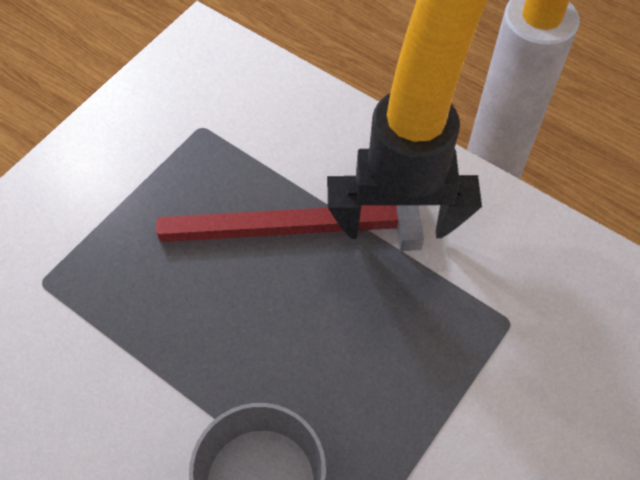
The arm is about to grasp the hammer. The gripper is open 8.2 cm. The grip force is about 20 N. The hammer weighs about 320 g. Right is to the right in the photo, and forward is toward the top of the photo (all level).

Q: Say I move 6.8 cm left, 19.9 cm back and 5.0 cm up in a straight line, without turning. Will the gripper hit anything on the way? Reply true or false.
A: false
